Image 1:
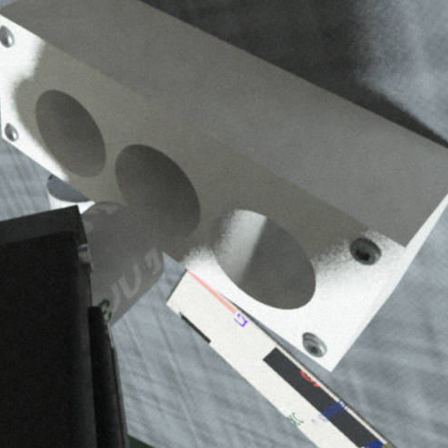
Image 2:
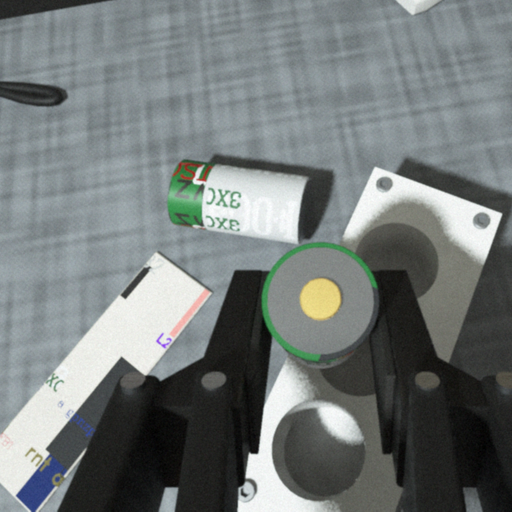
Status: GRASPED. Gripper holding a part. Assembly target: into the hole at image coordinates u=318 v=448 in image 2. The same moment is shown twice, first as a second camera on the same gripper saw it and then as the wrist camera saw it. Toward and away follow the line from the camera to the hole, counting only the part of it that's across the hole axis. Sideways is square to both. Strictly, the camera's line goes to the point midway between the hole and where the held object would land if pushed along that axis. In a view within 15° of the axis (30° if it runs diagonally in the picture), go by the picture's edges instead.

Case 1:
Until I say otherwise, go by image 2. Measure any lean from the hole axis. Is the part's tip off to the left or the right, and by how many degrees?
The left, 3.8°

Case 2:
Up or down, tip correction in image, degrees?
Down 6.2°

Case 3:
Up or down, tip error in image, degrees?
Up 6.2°

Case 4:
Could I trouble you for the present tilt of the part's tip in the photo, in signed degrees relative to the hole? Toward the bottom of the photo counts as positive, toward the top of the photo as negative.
-6.2°

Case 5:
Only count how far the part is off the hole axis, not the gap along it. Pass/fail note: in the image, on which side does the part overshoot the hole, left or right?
Right

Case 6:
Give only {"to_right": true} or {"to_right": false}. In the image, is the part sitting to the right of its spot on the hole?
{"to_right": true}

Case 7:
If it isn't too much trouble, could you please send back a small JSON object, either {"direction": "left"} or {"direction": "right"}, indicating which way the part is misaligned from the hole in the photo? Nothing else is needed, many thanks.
{"direction": "right"}

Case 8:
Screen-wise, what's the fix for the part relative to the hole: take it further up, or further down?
Take it further down on the screen.

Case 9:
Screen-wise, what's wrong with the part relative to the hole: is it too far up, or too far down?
It's too far up on the screen.

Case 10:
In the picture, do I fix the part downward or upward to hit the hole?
Fix it downward in the picture.
